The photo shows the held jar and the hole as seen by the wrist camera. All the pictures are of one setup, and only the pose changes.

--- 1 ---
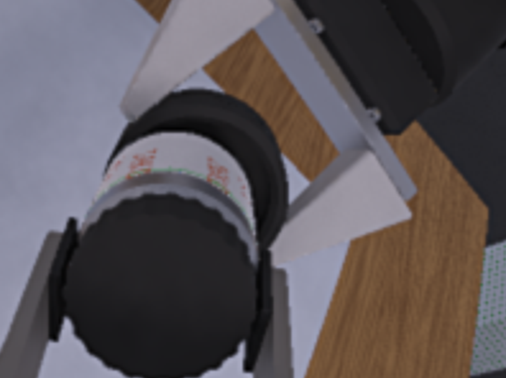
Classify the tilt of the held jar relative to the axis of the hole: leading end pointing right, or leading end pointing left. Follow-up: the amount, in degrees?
0°
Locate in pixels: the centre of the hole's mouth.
(195,197)
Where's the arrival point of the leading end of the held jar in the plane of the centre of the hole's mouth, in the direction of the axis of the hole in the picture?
(176,195)

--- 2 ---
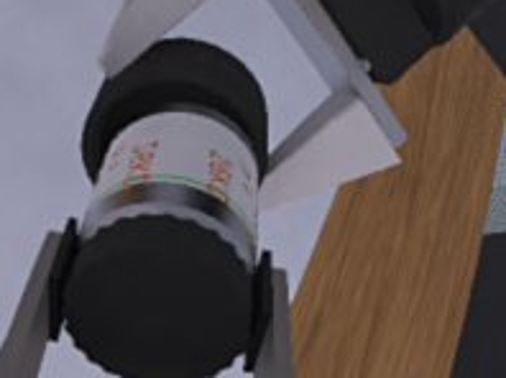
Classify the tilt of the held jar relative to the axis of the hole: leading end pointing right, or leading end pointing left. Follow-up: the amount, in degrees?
0°
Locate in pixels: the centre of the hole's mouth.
(173,155)
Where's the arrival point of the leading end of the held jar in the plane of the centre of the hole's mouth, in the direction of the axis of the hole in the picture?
(184,156)

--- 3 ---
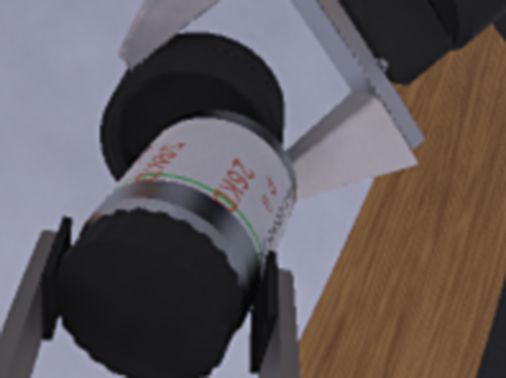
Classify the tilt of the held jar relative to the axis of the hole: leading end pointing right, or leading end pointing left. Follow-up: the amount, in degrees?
Right, 11°
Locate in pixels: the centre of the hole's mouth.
(189,146)
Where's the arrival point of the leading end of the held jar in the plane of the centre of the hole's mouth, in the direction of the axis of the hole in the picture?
(229,154)

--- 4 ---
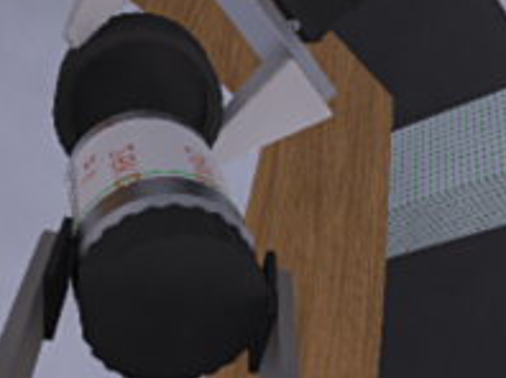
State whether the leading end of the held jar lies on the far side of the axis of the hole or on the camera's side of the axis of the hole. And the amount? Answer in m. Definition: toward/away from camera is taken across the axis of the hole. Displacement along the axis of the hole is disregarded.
Far side, 0.0075 m
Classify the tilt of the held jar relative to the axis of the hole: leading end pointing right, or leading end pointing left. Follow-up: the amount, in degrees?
Left, 3°
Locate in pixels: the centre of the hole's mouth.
(138,112)
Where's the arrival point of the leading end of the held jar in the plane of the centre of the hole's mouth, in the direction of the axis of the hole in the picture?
(134,135)

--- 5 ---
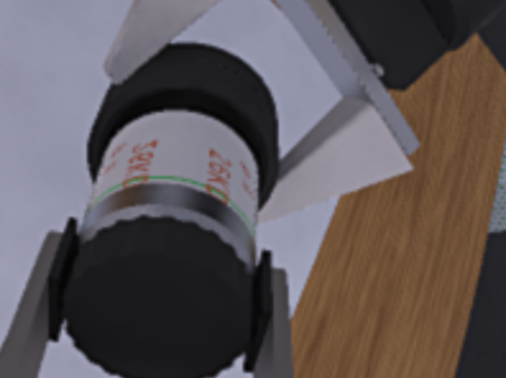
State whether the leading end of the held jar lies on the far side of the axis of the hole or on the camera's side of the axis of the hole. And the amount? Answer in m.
0.0000 m
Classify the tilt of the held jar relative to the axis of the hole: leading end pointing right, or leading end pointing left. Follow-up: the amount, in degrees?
0°
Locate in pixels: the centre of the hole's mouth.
(182,163)
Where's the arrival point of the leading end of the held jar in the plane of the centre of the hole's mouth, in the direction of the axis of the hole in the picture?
(182,163)
